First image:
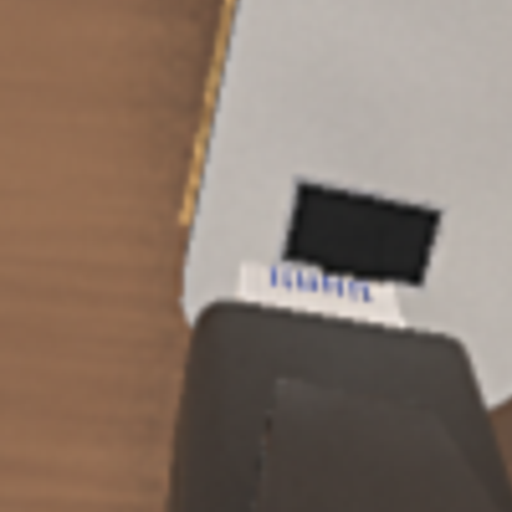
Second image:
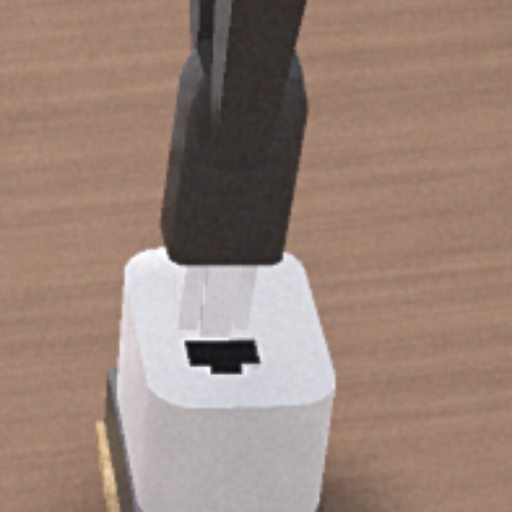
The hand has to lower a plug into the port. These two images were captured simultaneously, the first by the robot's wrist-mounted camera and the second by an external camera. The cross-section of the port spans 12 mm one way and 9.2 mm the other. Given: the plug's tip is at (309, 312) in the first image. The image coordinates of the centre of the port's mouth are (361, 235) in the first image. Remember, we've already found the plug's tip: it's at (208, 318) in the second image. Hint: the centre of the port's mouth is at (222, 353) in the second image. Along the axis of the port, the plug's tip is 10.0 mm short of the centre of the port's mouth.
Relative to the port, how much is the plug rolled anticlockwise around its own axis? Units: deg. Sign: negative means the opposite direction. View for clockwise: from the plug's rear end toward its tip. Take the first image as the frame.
+1
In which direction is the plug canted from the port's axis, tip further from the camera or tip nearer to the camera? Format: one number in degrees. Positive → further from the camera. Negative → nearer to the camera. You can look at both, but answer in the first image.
-1
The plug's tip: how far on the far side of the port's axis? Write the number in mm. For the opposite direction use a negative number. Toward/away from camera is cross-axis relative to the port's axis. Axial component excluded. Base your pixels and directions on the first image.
+2.5
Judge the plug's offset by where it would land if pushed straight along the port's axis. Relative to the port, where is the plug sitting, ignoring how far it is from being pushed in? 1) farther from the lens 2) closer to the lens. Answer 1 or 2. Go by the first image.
1
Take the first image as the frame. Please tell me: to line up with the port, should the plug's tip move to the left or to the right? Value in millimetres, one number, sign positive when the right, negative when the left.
+4.4
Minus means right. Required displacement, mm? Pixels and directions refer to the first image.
-4.4 mm
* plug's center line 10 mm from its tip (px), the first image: (316, 369)
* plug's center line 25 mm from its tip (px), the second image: (228, 192)
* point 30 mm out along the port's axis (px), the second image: (237, 204)
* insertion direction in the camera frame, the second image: [-0.01, 0.77, 0.64]
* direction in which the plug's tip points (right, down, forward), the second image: [-0.06, 0.77, 0.64]
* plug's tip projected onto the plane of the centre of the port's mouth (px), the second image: (204, 366)
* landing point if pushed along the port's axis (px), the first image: (309, 266)
